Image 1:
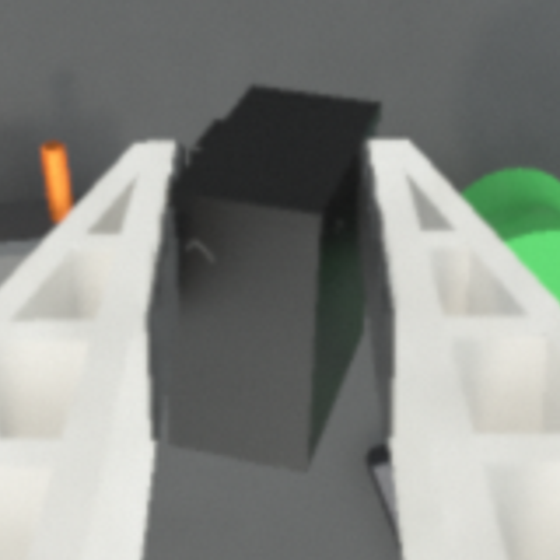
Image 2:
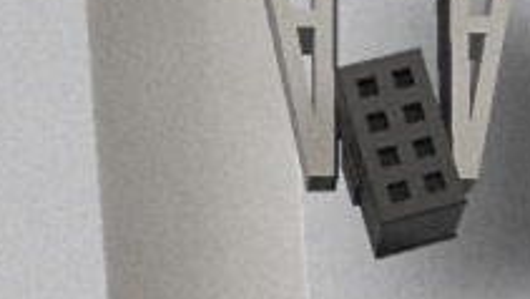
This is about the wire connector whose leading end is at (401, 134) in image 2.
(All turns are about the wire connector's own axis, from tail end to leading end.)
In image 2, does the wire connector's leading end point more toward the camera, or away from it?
Toward
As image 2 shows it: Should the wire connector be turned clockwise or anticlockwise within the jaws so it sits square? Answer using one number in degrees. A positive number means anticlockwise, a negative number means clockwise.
-15
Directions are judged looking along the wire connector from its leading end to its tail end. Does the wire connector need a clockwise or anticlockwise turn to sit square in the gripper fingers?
Clockwise
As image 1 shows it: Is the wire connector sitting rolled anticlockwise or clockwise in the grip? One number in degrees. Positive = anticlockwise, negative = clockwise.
-15
